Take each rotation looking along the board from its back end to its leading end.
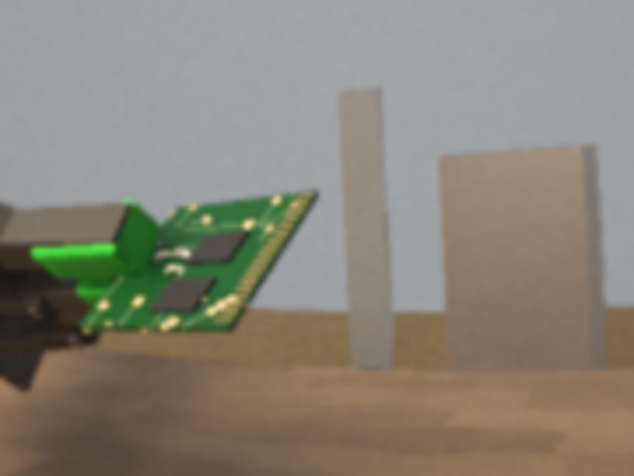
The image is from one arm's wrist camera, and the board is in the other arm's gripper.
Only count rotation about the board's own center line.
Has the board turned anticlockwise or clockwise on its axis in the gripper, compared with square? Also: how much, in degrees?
anticlockwise, 17.2°
